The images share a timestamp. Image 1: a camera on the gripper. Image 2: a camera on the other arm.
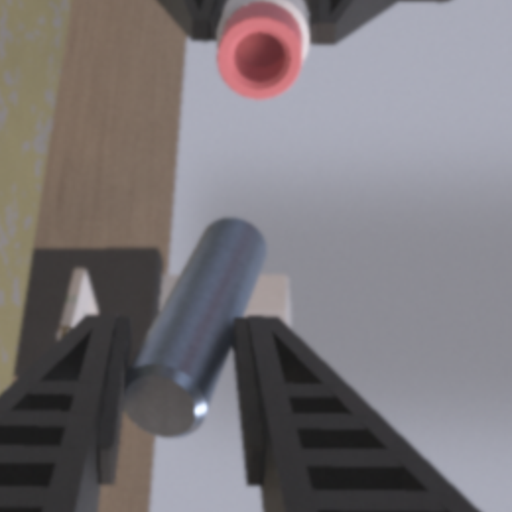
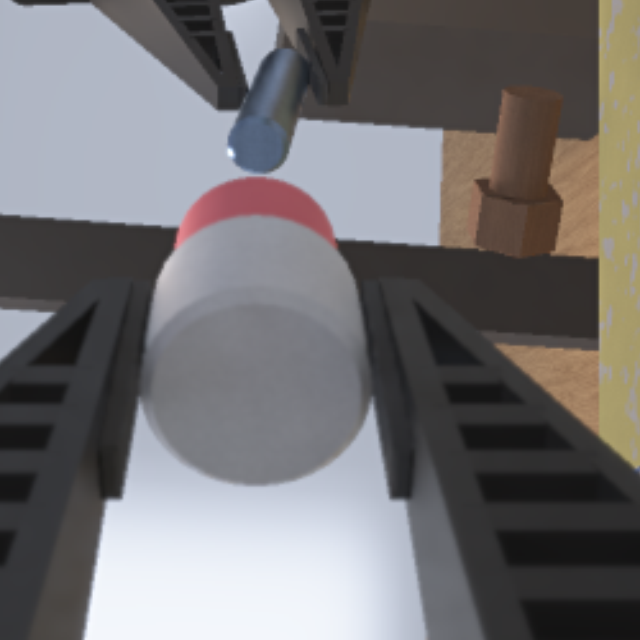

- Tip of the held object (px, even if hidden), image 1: [234, 245]
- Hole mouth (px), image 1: [259, 59]
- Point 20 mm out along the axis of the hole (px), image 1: [254, 87]
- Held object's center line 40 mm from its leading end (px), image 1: [170, 383]
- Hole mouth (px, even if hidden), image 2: [256, 249]
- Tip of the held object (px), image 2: [257, 147]
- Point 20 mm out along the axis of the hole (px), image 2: [256, 187]
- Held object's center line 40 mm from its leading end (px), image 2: [282, 79]
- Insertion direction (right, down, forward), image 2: [0.00, 0.37, -0.93]
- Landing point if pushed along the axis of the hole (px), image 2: [258, 333]
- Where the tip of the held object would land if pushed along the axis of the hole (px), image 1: [256, 107]
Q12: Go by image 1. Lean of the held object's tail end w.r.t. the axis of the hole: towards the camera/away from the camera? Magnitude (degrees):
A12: 0 degrees
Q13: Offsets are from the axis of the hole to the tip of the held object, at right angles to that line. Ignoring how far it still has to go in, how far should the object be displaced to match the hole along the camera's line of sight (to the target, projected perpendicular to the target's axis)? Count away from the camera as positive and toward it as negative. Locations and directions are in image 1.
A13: -11.8 mm
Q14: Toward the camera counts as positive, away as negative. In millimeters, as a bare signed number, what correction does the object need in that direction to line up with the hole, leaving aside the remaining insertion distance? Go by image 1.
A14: 11.8
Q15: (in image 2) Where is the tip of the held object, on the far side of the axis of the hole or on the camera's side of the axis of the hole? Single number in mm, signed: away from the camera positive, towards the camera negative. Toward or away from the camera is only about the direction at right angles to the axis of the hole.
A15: +11.8
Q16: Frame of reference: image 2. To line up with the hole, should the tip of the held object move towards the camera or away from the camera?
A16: Towards
